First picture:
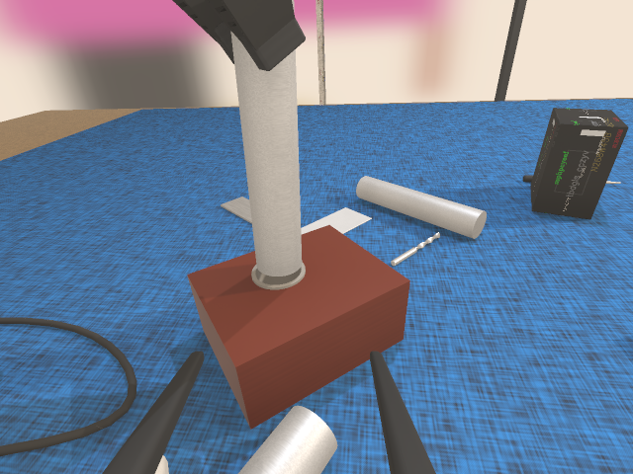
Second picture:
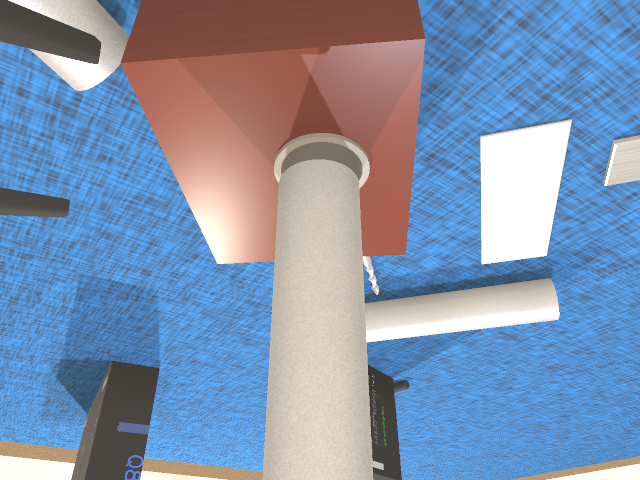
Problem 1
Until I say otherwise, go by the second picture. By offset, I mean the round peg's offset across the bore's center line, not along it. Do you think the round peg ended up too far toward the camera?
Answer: No

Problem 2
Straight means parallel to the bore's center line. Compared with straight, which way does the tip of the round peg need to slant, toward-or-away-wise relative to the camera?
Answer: Away from the camera

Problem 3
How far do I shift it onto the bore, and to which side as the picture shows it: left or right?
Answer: 0.8 mm to the right

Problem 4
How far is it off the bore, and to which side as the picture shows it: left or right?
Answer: 0.8 mm to the left

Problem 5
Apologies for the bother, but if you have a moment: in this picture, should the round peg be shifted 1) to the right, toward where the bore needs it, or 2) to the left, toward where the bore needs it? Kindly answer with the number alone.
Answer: 1
